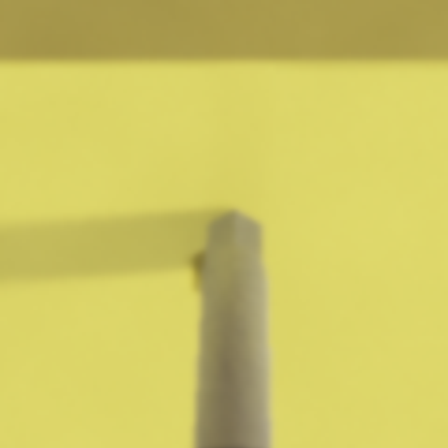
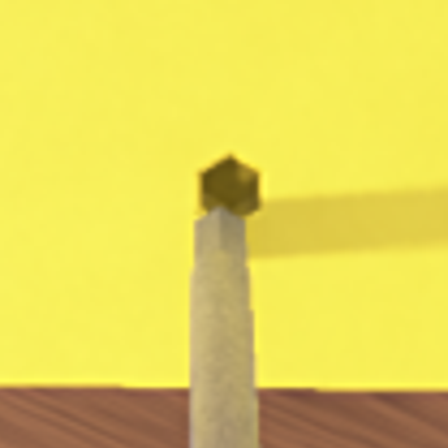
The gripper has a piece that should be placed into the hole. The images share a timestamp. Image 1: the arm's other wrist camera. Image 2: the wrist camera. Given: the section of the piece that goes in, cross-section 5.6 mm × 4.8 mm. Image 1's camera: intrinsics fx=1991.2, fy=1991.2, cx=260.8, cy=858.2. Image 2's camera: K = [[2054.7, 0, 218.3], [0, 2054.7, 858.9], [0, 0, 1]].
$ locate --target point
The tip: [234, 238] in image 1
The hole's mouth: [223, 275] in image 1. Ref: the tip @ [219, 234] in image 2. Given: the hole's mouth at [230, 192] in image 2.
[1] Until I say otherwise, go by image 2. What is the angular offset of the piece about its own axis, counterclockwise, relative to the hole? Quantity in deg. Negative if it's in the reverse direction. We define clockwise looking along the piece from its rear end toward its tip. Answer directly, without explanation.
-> 0

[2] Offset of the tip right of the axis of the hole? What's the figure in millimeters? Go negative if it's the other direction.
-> -1.0

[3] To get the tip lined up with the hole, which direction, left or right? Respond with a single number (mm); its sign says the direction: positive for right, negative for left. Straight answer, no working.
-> 1.0

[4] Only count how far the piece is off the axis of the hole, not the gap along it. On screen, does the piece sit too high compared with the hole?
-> No

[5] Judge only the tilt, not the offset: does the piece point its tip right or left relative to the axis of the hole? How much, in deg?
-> 1° left

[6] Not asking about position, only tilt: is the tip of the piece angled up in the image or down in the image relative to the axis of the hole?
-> up
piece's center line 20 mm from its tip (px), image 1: [233, 322]
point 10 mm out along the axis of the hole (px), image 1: [224, 331]
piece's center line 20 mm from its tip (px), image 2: [221, 330]
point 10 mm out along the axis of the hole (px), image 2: [229, 221]
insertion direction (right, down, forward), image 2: [0.01, -0.54, 0.84]
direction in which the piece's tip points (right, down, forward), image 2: [-0.01, -0.65, 0.76]
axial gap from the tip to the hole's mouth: 0.5 mm
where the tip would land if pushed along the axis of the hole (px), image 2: [219, 232]
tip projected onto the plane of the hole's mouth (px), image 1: [234, 236]

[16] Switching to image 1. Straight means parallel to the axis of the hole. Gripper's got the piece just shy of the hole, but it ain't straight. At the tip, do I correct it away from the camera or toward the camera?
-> Toward

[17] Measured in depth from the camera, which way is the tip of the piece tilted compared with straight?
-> Away from the camera

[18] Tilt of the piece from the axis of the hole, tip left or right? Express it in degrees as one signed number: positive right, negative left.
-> 1

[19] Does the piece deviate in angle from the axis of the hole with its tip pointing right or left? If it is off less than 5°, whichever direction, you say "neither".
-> neither
